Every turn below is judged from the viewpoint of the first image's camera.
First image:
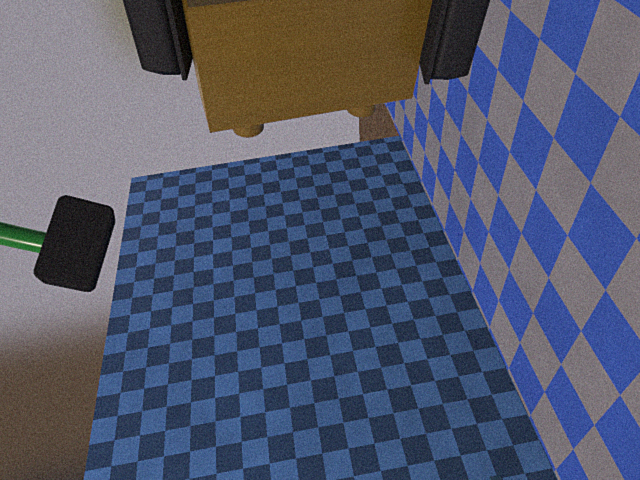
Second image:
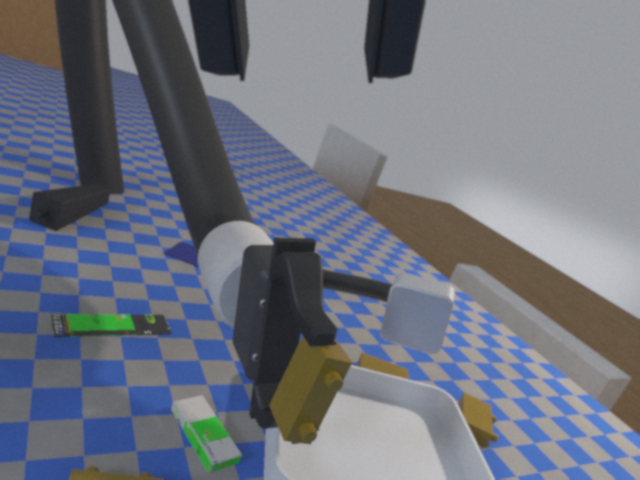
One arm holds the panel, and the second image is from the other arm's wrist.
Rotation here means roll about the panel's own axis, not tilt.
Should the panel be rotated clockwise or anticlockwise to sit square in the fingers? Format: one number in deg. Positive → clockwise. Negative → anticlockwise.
16.4
